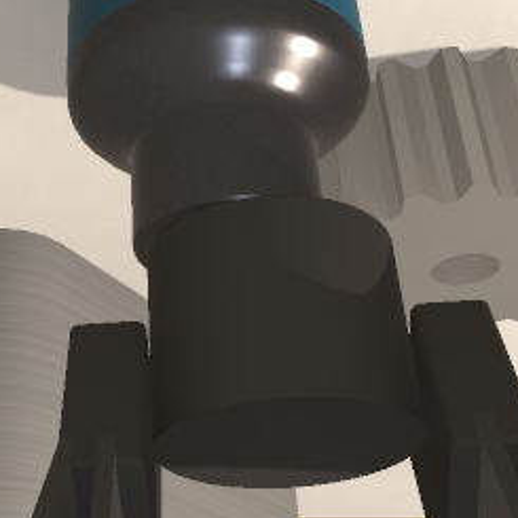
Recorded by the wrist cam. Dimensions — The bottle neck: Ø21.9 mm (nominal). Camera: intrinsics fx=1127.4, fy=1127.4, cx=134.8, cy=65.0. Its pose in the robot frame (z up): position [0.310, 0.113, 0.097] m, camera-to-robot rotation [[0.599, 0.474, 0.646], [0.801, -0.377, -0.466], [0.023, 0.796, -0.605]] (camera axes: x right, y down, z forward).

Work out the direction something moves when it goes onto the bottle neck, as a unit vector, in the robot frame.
[0.00, 0.00, -1.00]
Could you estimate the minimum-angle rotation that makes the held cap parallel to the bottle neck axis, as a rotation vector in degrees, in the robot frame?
[0, 0, 0]
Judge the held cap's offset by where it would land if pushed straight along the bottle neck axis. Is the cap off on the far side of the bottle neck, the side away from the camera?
No
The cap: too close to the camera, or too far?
Too close
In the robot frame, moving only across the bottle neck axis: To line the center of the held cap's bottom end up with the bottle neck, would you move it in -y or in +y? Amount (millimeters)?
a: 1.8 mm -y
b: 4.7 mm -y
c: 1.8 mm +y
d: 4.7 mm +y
b
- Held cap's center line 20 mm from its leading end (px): (287, 439)
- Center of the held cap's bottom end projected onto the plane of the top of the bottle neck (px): (266, 235)
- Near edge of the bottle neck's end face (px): (224, 200)
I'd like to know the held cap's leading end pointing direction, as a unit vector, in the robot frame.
[0.00, 0.00, -1.00]
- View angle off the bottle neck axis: 62°
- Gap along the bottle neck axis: 2.6 mm
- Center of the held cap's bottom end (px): (268, 256)
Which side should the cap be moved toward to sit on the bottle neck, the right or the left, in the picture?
left
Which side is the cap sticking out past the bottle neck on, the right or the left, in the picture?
right
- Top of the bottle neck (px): (230, 247)
